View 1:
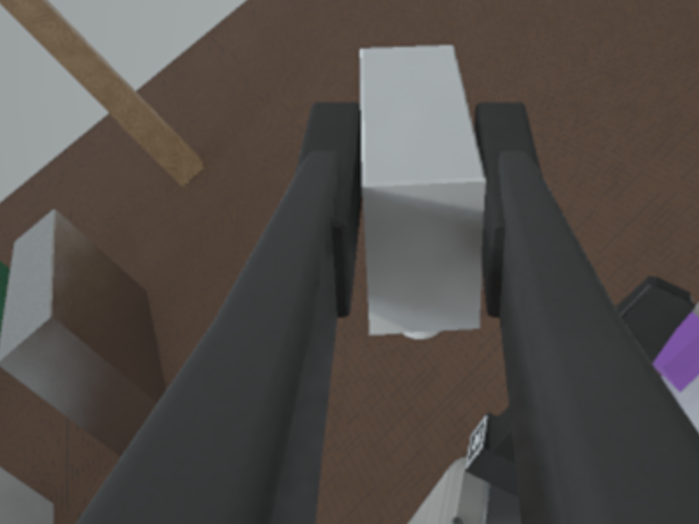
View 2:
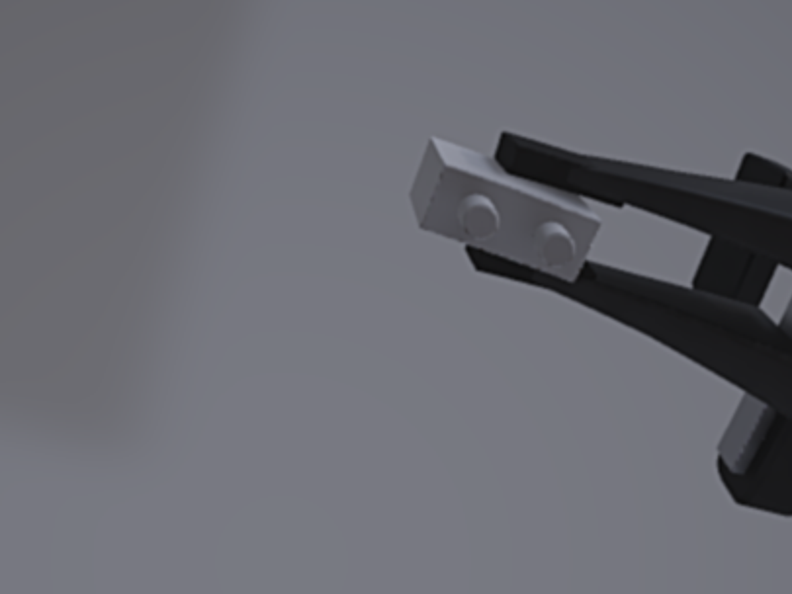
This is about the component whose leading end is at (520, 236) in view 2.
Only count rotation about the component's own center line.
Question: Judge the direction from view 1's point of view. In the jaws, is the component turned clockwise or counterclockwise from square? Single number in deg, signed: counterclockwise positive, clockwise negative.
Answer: +4

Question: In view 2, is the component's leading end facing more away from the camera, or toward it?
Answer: toward
